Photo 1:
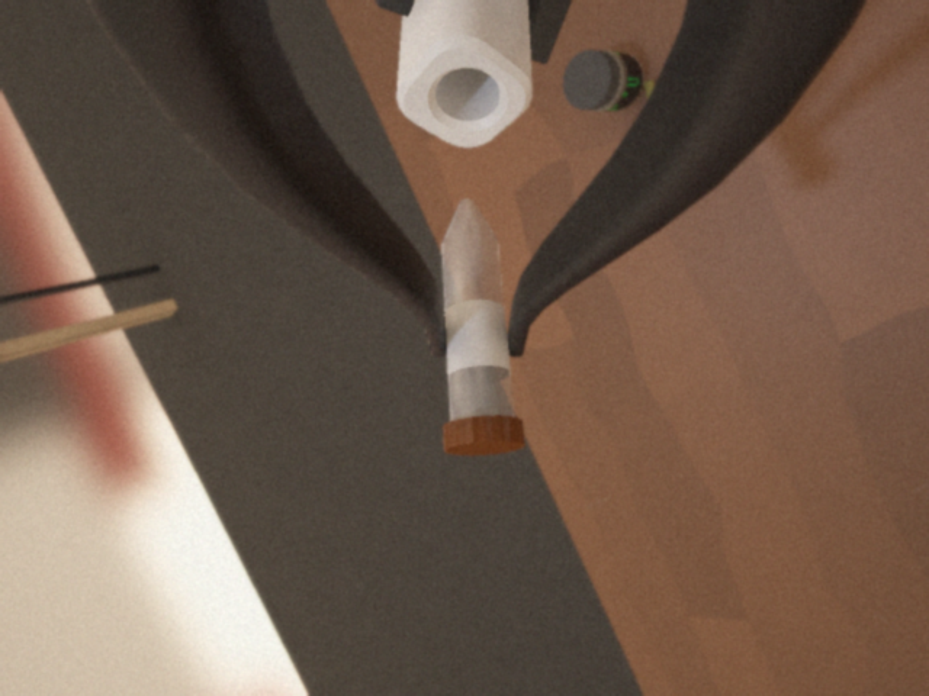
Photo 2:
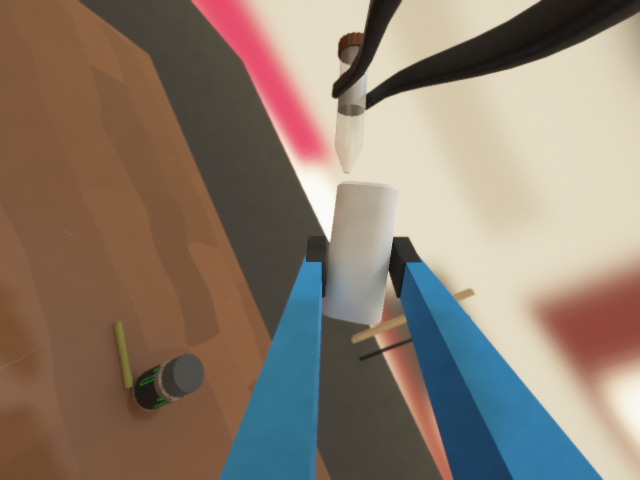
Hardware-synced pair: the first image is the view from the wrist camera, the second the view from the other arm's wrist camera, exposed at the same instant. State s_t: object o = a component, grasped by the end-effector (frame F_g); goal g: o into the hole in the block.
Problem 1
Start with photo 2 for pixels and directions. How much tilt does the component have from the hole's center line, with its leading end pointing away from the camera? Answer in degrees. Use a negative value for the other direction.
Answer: 1

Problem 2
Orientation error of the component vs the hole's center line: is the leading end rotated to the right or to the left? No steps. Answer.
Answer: Right

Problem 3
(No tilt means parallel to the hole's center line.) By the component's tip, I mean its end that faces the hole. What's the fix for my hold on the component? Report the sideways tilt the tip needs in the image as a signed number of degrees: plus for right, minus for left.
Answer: -4°

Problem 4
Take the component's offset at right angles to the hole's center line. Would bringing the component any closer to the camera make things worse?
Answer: No

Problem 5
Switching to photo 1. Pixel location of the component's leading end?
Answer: [467, 202]

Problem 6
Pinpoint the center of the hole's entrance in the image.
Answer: [467, 101]

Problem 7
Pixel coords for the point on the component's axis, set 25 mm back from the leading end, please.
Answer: [473, 290]

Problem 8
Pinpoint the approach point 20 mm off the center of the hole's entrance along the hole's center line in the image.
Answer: [467, 175]

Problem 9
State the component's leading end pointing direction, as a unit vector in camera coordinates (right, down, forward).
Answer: [-0.07, -0.94, 0.34]

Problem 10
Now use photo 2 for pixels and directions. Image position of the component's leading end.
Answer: [346, 172]

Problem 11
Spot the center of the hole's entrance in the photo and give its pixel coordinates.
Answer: [368, 187]

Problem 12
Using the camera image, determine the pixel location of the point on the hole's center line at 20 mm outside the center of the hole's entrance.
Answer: [374, 141]

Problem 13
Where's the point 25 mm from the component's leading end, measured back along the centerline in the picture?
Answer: [350, 122]

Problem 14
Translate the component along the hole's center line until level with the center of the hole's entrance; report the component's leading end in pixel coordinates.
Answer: [344, 191]

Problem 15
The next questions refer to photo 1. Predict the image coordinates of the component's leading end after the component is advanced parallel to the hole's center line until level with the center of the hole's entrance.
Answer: [467, 171]
